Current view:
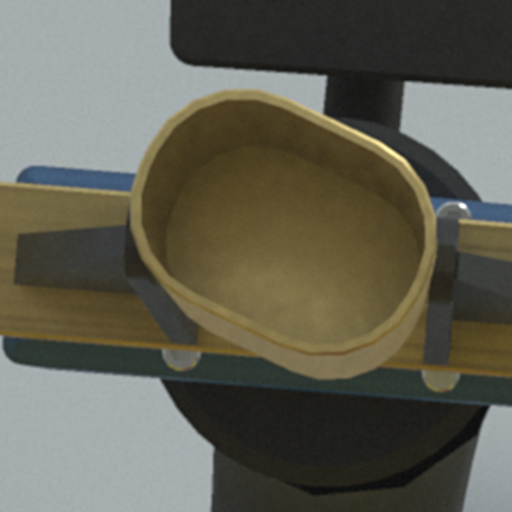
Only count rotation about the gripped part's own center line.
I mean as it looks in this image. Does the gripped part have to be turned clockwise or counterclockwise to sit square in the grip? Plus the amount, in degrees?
Counterclockwise, 21 degrees
